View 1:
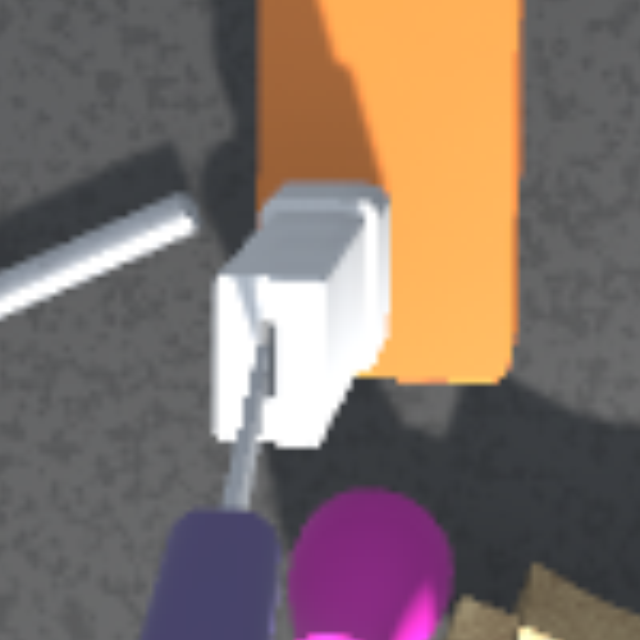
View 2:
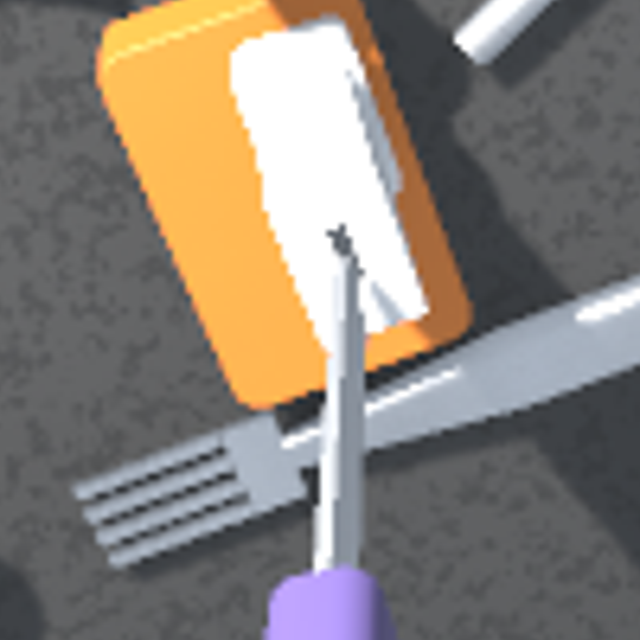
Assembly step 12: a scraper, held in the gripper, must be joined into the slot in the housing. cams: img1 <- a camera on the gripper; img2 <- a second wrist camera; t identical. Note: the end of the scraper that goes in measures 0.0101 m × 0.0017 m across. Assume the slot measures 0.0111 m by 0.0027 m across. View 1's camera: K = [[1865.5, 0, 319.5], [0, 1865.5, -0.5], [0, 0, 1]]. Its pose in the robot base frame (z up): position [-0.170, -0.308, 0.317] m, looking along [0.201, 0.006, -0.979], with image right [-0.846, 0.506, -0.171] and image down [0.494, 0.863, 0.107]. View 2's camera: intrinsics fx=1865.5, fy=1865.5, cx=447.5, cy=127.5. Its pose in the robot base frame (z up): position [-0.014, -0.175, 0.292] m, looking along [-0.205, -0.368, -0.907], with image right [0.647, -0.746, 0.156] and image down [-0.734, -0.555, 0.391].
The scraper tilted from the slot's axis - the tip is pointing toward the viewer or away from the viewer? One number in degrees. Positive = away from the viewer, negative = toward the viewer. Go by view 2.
-1
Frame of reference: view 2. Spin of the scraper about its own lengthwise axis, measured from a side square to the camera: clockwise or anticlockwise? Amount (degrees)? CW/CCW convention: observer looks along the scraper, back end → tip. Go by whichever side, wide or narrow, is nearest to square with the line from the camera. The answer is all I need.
Anticlockwise, 17°
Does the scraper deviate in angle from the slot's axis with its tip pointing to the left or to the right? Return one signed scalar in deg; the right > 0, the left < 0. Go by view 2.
8
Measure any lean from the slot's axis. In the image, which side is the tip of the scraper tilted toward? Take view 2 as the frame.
Right
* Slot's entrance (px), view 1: [267, 360]
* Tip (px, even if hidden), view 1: [263, 365]
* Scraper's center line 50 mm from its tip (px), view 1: [236, 503]
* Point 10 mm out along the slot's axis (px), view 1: [252, 382]
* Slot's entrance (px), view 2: [349, 261]
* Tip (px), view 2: [351, 271]
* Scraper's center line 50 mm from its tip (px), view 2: [340, 505]
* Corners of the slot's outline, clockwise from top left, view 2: [325, 230], [345, 223], [371, 292], [353, 299]
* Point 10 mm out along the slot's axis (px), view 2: [357, 297]
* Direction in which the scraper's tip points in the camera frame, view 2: [-0.02, -0.44, 0.90]
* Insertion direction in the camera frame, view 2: [-0.16, -0.39, 0.91]
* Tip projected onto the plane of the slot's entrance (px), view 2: [349, 262]
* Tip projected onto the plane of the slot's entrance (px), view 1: [267, 359]
